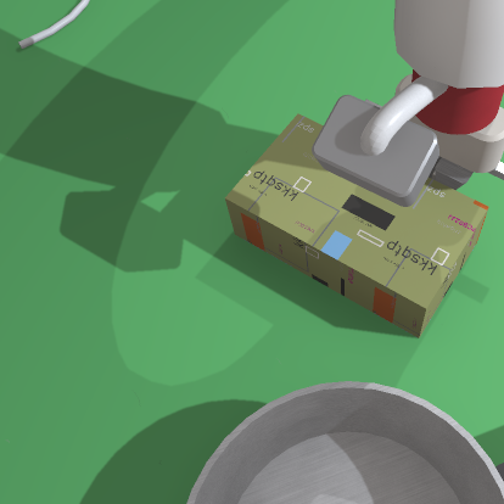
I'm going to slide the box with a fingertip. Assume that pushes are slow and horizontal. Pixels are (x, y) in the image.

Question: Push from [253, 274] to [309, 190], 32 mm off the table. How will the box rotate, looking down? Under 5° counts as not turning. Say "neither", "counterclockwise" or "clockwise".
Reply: clockwise
